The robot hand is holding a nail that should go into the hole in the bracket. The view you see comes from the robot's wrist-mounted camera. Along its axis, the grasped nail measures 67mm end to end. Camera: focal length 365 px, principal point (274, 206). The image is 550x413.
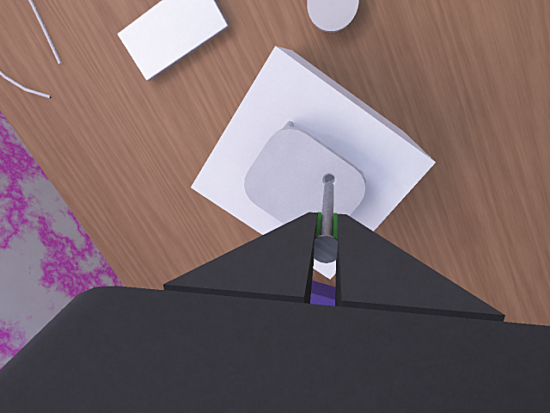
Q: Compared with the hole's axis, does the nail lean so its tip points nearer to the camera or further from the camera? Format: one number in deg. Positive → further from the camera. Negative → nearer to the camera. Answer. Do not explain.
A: -2.1
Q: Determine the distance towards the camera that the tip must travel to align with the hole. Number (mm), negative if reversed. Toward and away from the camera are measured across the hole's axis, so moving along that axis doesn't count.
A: -6
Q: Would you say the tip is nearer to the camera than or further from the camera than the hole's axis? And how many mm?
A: Nearer, 6 mm
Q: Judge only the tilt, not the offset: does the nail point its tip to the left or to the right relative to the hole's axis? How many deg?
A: Right, 1.2°
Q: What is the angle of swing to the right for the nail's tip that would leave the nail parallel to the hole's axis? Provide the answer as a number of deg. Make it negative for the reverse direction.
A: -1.2
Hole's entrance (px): (329, 179)
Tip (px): (329, 181)
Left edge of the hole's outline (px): (324, 179)
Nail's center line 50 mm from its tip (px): (326, 227)
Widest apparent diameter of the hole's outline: 10 px
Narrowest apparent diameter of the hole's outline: 10 px
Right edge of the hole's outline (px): (334, 179)
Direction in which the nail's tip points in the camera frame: [0.15, -0.40, 0.90]
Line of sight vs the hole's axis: 17.6°
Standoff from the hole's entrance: 21 mm
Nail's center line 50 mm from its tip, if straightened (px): (329, 222)
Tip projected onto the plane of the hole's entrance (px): (329, 170)
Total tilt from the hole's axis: 2.4°
